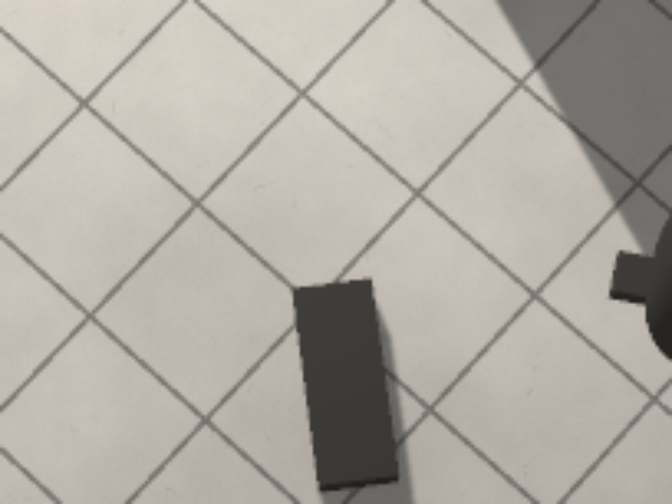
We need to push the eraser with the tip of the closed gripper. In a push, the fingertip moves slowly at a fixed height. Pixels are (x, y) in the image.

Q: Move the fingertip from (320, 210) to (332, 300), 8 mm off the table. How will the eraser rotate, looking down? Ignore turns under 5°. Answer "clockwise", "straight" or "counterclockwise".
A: straight

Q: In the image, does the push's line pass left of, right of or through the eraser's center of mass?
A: Through it

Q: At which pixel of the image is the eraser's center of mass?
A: (345, 385)
